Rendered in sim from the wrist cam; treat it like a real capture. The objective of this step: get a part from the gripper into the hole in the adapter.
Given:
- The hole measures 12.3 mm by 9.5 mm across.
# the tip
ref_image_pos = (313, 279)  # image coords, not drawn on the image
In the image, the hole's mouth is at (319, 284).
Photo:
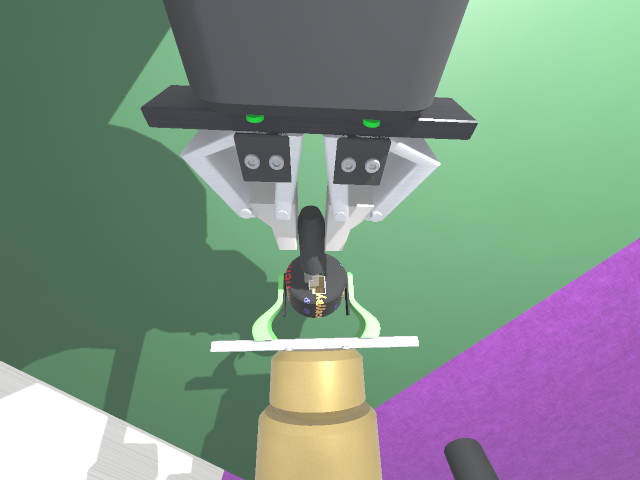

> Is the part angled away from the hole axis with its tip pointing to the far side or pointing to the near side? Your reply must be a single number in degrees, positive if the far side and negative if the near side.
-4

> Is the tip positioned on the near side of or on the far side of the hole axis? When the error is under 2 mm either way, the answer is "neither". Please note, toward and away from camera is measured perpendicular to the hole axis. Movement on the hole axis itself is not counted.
neither

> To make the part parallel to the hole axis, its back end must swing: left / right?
right

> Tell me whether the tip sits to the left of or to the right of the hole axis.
left

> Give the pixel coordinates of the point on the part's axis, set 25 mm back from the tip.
(312, 252)

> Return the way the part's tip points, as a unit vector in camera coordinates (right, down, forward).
[0.00, 0.72, 0.70]

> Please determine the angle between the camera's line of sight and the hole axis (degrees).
31

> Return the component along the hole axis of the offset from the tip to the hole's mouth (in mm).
4.6

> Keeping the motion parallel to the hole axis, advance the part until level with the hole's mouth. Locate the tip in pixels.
(313, 283)
